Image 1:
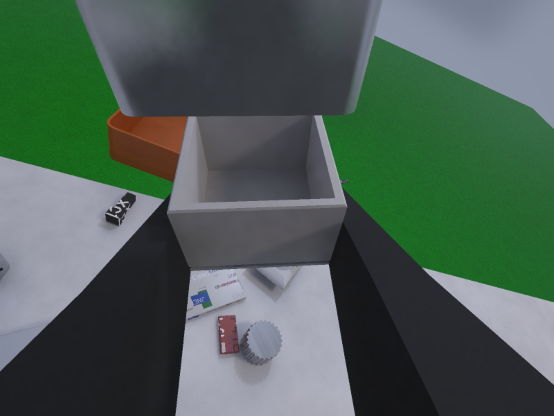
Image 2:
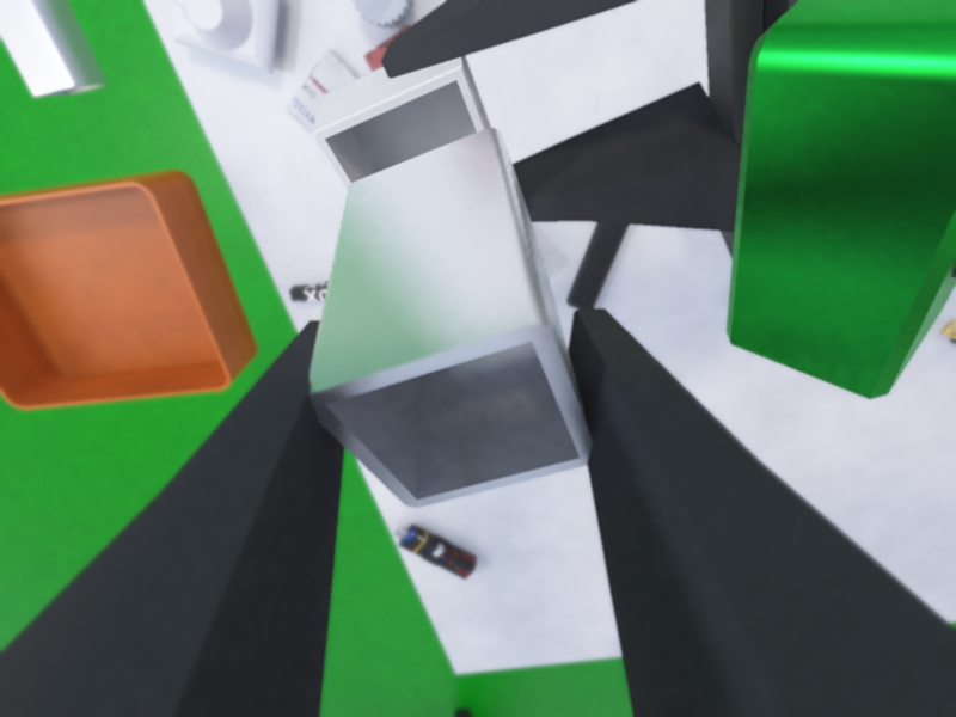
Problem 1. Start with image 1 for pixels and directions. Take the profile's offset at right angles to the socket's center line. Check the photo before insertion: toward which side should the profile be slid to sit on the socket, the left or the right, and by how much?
The right, 2 mm
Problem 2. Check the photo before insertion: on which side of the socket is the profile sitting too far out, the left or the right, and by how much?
The left, 2 mm
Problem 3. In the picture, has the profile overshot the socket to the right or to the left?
It has overshot to the left.
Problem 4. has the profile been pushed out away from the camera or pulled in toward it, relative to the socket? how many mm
pulled in toward the camera, 6 mm
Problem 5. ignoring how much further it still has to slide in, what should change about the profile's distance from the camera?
make it farther
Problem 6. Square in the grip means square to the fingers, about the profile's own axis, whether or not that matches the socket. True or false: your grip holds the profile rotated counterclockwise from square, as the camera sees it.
True
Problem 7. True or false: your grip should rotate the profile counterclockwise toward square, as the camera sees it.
False
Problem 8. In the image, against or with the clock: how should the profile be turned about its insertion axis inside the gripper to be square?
with the clock
